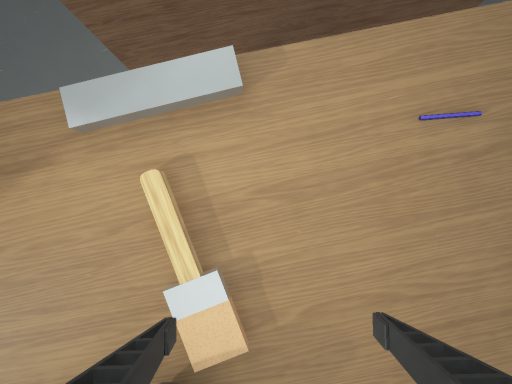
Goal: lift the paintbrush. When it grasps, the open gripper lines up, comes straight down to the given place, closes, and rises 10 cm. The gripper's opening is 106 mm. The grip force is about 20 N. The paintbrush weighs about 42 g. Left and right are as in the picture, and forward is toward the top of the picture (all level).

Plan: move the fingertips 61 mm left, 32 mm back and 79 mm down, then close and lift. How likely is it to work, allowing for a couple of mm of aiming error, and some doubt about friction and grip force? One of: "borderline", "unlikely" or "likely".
likely
